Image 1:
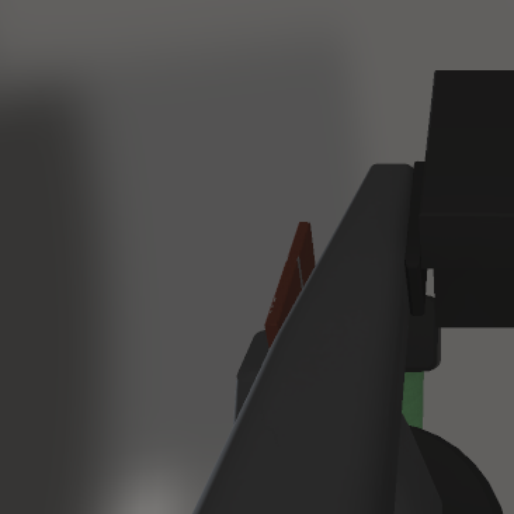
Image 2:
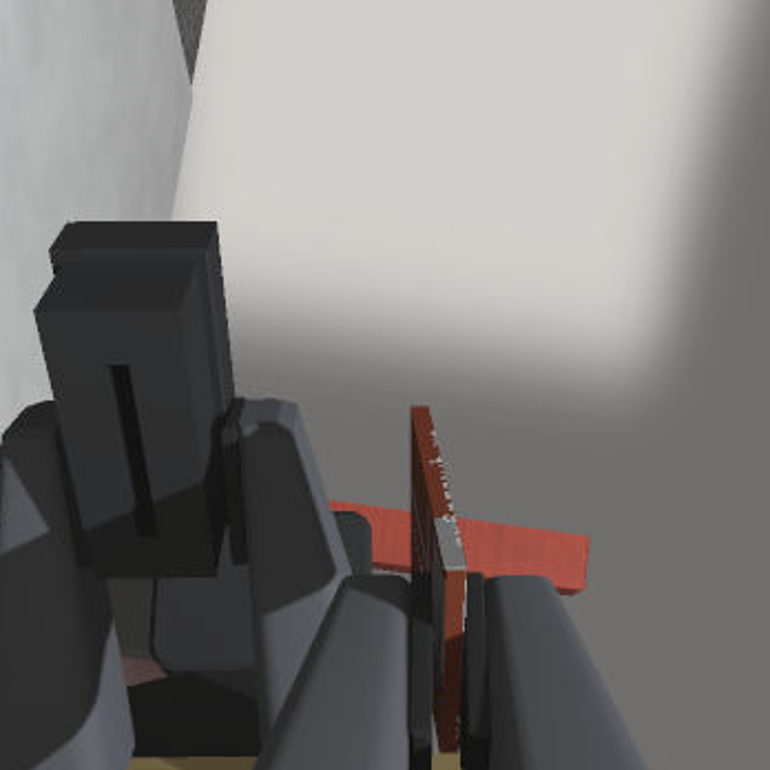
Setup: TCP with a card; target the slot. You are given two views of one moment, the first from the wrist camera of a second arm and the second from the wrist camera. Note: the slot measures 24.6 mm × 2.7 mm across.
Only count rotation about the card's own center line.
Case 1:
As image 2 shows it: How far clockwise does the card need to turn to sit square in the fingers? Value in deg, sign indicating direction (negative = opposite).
0
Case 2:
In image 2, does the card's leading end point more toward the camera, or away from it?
away
